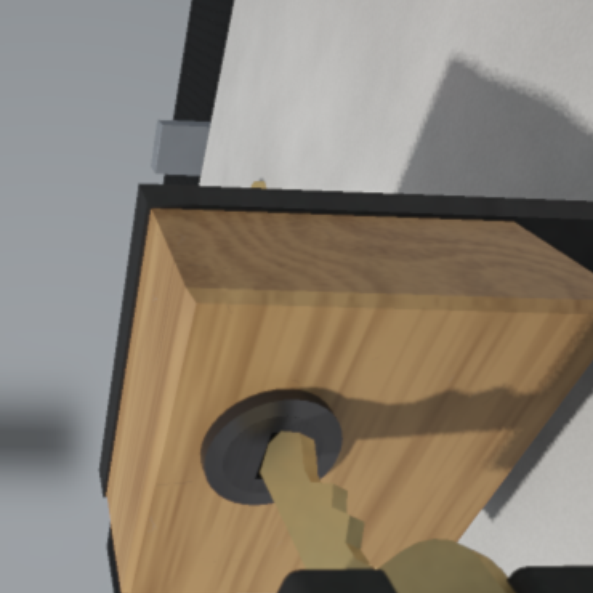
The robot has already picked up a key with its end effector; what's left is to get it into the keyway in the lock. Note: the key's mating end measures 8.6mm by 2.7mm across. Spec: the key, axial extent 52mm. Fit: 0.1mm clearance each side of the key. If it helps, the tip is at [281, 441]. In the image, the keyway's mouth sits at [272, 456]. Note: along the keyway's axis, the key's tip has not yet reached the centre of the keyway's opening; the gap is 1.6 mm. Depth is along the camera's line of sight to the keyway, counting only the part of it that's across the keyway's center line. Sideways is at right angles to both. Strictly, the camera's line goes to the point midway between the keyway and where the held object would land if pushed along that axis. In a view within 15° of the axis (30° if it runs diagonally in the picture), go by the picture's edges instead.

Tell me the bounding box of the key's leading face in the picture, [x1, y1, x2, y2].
[268, 431, 295, 451]

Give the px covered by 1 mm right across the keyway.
7.1

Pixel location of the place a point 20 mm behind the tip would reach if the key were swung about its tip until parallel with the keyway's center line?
[332, 544]

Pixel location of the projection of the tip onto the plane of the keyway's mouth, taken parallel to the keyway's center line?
[278, 434]

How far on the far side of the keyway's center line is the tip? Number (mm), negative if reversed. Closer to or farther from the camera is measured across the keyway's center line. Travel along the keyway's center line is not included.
-3.6

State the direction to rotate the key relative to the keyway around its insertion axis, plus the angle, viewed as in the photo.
counterclockwise, 27°

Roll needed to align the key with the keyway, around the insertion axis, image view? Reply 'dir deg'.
ccw 27

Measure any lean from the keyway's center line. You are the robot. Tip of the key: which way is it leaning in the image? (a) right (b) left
b
